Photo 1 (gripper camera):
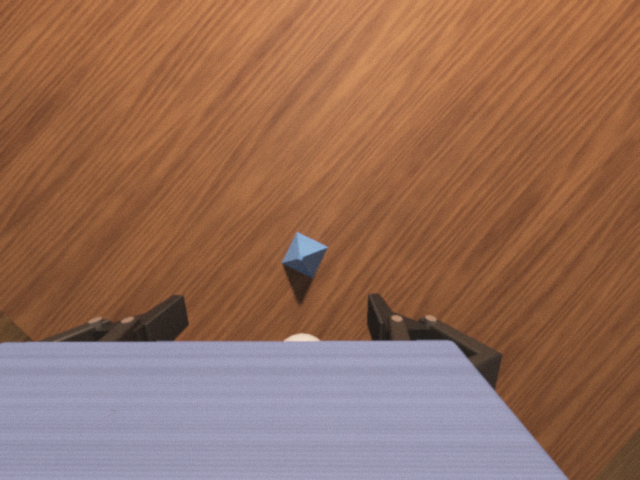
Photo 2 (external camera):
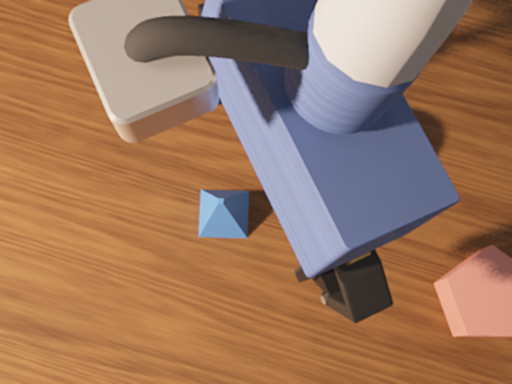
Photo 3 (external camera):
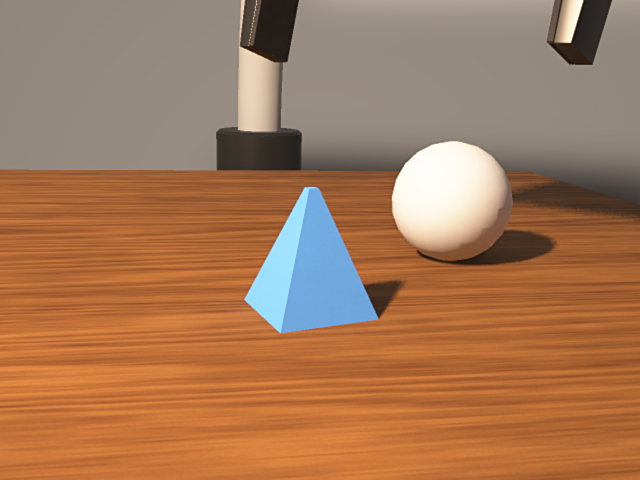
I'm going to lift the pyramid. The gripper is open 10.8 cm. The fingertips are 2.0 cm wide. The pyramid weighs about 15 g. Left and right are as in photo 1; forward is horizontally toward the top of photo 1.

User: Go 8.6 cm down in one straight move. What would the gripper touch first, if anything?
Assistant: The table
